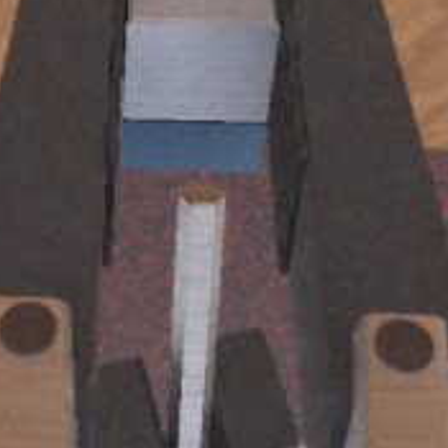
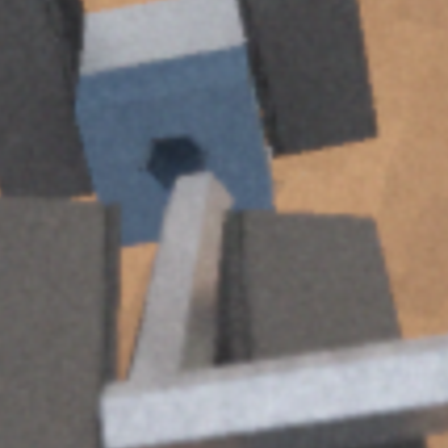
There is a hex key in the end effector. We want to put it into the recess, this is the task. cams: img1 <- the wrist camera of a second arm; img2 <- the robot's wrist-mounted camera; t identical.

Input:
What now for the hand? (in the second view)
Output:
Tilt the hex key's tail end 3° to the right and 15° away from the viewer, pivoting on its tip. Shift the hex key 2.1 mm to the left and 2.3 mm away from the viewer. Then push it straight in.
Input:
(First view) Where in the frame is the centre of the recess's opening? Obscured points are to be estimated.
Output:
[188, 121]
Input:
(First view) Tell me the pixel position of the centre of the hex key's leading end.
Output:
[202, 192]
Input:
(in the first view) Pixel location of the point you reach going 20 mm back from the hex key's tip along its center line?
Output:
[195, 316]
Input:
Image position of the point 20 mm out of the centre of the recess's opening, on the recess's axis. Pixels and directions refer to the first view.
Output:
[178, 223]
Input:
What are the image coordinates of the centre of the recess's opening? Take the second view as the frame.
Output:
[176, 167]
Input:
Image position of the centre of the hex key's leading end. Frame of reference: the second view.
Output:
[199, 201]
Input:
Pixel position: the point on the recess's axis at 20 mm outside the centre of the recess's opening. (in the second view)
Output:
[174, 272]
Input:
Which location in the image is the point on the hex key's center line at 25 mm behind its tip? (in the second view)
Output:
[186, 275]
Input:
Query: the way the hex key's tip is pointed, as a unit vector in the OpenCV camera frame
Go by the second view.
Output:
[0.11, -0.20, 0.97]
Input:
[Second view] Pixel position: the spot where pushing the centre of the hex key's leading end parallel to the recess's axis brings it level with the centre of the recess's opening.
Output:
[199, 145]
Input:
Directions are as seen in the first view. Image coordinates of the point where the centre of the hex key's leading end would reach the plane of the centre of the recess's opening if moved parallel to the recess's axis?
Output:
[209, 133]
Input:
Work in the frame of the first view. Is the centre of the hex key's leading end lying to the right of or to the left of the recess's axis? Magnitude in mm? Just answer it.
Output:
2.7 mm right
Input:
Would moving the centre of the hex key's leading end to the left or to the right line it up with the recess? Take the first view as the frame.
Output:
left
